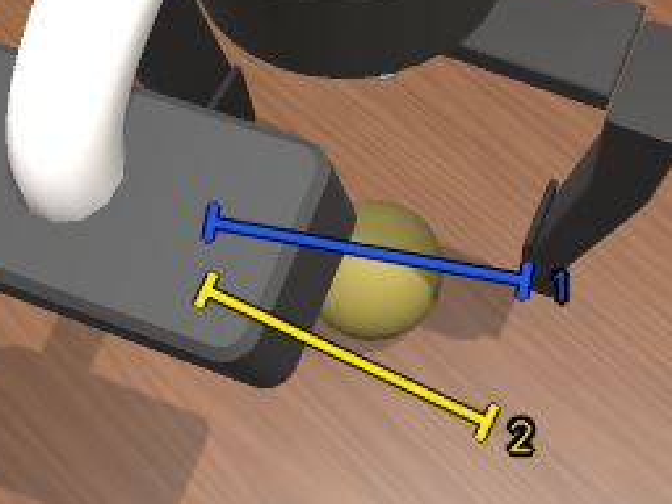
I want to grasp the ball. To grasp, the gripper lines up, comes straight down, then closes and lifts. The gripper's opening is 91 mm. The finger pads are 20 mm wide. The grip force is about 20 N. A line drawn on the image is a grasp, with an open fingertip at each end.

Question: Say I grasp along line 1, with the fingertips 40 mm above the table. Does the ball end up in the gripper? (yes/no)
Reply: no
